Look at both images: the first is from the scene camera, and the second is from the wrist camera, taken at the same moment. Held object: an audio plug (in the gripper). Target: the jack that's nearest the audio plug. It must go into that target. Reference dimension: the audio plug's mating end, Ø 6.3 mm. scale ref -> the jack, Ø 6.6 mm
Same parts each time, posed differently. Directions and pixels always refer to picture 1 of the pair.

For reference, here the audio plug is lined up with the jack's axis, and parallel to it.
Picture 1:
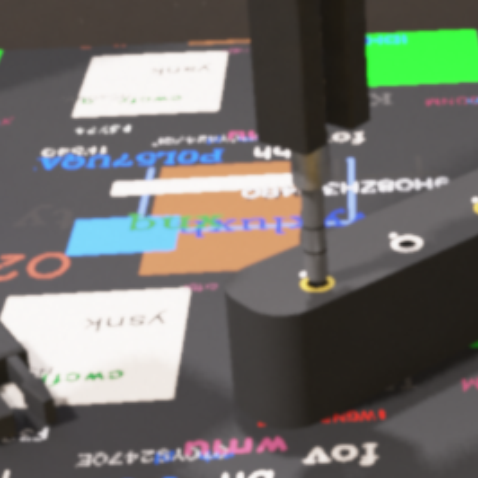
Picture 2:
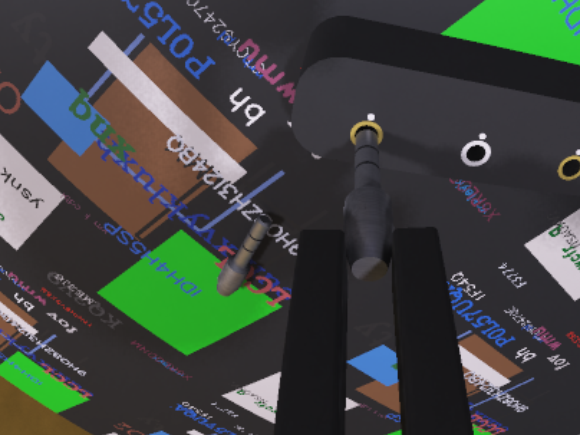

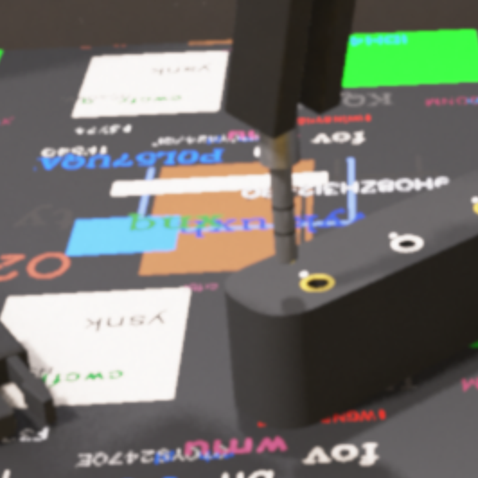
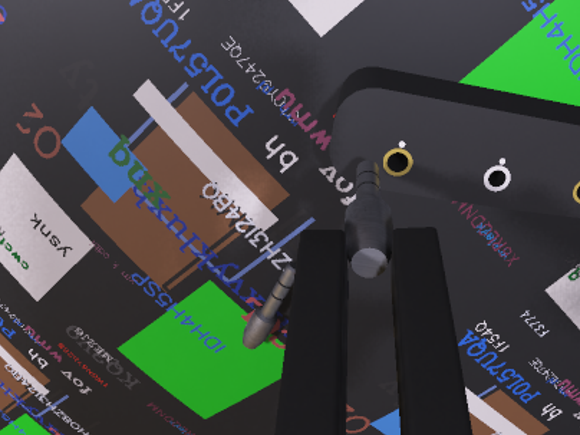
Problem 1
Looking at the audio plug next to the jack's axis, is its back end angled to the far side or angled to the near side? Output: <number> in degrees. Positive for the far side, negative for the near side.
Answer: 0

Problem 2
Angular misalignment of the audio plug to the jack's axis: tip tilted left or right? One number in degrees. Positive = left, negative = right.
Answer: 0

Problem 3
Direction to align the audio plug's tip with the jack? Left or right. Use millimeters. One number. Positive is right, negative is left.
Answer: 7.9

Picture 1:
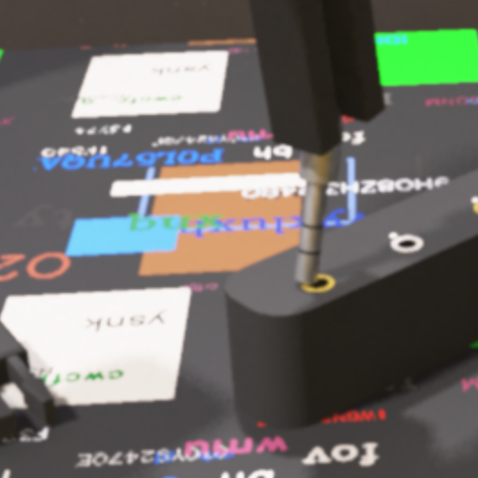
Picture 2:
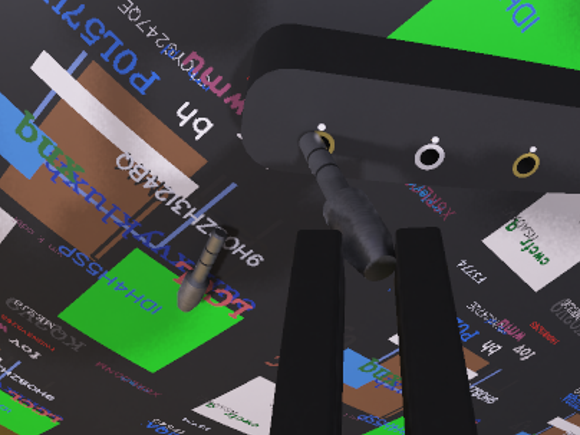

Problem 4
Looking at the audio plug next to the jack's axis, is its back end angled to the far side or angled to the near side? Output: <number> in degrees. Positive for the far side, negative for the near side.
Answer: 10

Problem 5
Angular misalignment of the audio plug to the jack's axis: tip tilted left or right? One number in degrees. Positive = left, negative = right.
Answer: 10

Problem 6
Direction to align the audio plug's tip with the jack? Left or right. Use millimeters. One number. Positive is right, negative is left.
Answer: 3.2

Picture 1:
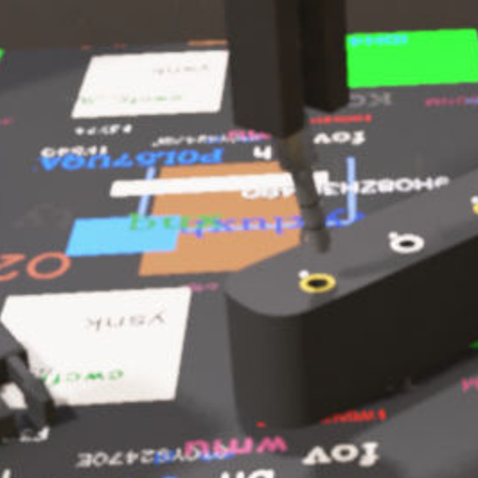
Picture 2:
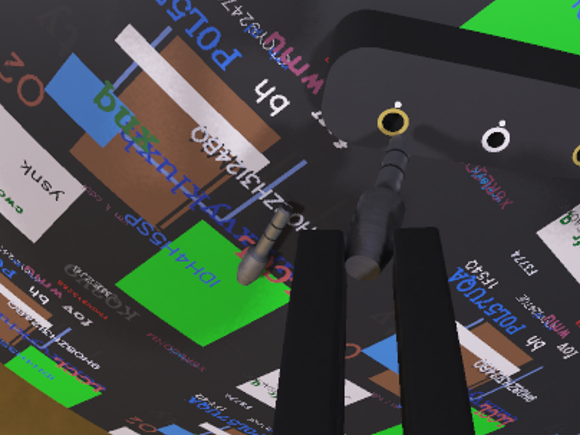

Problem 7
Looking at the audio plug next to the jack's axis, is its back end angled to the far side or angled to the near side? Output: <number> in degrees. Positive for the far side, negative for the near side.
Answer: -9

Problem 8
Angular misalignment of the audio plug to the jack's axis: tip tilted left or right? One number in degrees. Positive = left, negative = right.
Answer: -9

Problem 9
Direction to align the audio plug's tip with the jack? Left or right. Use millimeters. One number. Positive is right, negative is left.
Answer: -1.7

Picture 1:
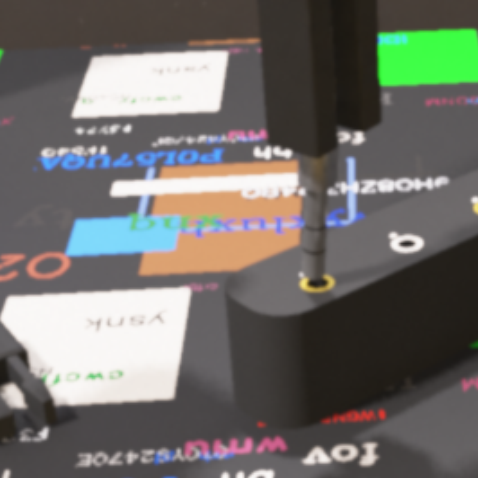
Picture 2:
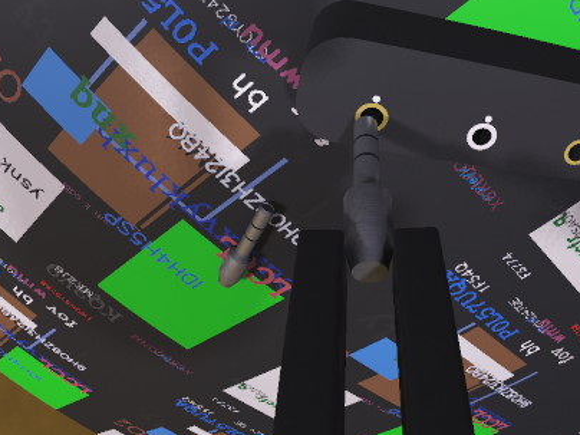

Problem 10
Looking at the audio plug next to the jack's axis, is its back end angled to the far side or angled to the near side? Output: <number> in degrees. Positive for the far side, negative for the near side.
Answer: -4

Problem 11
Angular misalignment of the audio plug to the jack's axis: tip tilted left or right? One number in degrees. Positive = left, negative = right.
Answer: 5

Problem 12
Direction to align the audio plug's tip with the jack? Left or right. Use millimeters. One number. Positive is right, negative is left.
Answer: 1.0
